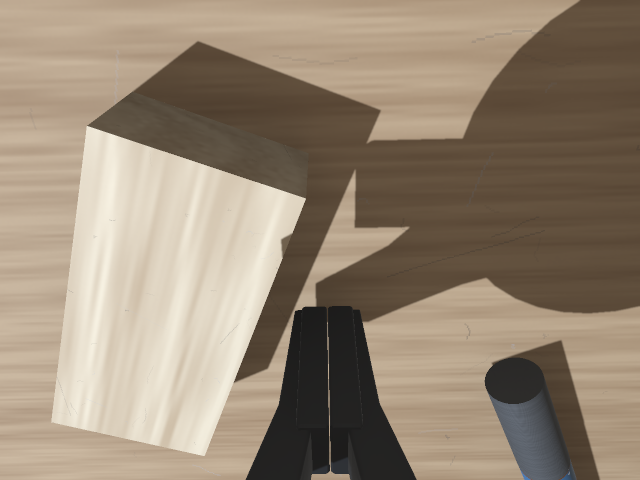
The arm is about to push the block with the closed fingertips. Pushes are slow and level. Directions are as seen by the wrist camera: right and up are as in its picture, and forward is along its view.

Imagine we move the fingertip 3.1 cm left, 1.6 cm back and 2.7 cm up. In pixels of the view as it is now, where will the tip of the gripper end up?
(195, 225)

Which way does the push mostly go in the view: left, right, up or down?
left

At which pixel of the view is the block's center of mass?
(172, 295)

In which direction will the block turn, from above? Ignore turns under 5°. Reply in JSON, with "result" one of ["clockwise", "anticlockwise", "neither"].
{"result": "anticlockwise"}

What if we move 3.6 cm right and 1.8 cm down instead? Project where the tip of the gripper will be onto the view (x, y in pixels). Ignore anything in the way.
(464, 394)

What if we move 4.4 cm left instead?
(163, 328)
